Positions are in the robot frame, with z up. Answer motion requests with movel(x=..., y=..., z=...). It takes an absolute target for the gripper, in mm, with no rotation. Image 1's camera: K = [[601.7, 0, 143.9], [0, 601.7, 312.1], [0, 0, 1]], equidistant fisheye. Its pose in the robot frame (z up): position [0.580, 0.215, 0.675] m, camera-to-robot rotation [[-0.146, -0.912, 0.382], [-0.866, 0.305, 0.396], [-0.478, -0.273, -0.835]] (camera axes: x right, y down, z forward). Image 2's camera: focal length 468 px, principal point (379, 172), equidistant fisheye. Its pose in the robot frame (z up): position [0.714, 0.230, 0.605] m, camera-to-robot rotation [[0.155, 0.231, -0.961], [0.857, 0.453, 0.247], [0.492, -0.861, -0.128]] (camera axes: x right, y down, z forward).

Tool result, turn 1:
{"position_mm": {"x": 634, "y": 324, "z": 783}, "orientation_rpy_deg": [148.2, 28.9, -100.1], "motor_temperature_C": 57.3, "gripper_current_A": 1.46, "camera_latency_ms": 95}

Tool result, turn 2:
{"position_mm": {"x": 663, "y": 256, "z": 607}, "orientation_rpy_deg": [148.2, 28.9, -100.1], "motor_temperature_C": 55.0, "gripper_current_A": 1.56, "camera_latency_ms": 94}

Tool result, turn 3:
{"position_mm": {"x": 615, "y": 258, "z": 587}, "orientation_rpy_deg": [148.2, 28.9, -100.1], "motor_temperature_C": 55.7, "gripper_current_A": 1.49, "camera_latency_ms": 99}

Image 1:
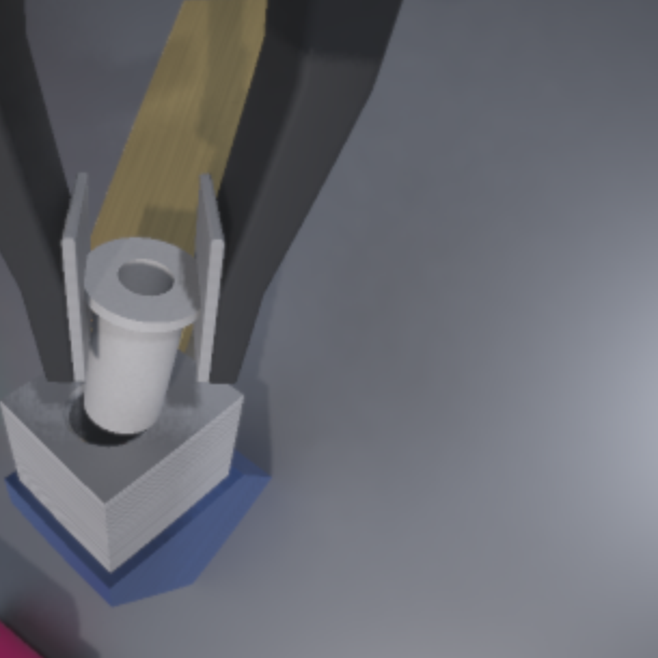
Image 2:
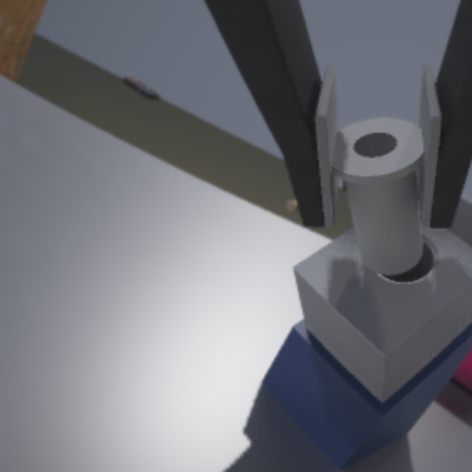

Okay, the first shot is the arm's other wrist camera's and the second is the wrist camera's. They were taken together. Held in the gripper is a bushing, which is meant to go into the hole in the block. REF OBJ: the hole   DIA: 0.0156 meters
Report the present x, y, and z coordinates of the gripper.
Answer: {"x": 615, "y": 258, "z": 587}
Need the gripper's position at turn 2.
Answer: {"x": 663, "y": 256, "z": 607}
